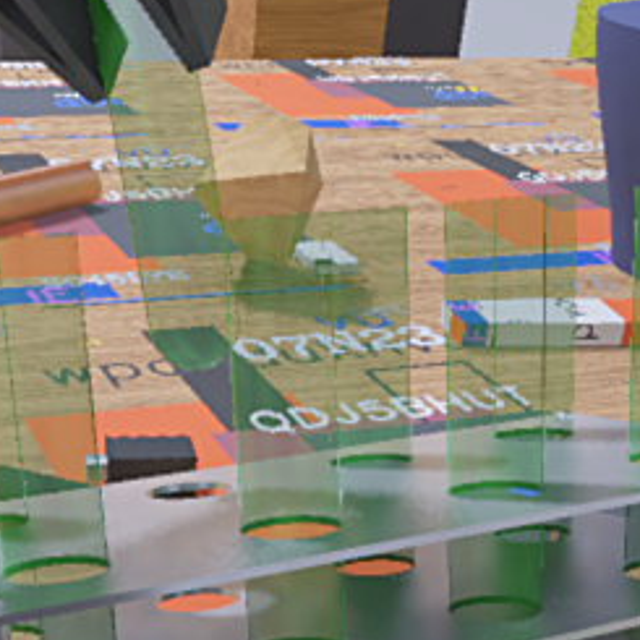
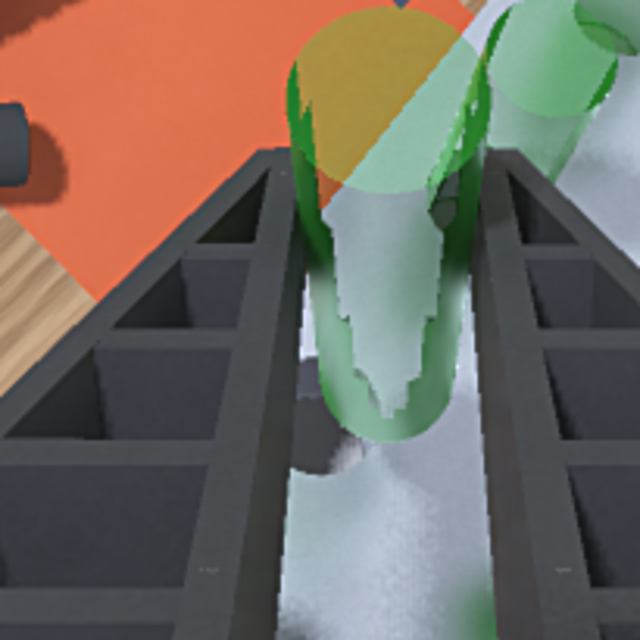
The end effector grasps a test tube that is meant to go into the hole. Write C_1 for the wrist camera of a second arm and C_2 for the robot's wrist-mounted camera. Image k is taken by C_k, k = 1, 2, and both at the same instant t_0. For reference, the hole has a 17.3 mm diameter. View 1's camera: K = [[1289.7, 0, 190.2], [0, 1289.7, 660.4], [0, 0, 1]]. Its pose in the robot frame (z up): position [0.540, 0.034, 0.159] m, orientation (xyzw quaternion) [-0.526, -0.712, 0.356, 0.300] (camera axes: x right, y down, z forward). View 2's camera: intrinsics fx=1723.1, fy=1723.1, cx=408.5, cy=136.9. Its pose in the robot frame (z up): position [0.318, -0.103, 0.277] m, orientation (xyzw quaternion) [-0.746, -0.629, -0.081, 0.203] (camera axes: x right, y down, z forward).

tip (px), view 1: (202, 368)
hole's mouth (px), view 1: (189, 490)
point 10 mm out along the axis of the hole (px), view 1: (185, 439)
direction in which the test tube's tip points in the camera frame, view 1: [0.18, 0.95, 0.25]
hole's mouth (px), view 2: (320, 414)
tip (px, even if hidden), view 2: (387, 392)
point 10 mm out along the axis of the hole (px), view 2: (327, 396)
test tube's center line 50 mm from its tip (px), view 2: (387, 261)
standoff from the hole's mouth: 24 mm
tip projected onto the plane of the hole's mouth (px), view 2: (366, 435)
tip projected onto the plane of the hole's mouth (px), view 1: (211, 494)
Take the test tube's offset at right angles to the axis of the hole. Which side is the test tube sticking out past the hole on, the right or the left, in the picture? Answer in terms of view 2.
right
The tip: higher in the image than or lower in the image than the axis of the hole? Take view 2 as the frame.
lower
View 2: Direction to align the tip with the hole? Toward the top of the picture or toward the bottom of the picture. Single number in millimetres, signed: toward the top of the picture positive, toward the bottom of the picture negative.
3
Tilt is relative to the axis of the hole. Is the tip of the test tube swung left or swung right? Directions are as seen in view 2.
It's swung right.
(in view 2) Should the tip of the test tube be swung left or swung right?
It should be swung left.
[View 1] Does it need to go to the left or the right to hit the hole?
left
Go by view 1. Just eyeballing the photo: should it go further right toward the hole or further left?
It should go further left.
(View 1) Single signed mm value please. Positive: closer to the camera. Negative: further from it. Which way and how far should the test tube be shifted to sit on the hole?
-6
